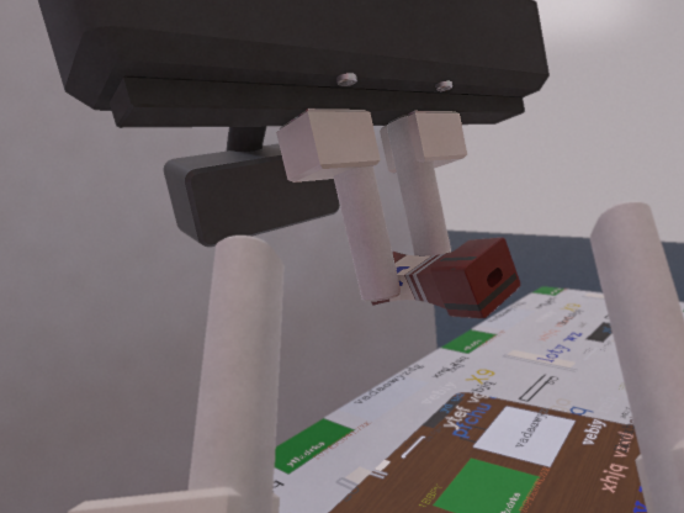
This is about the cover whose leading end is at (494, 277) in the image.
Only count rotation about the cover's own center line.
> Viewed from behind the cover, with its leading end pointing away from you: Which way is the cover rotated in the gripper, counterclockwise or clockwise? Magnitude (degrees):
clockwise, 17°

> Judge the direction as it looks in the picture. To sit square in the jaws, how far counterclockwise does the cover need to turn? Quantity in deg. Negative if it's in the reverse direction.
-17

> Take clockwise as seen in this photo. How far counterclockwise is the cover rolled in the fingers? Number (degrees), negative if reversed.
17

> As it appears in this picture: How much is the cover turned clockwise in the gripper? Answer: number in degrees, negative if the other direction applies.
-17
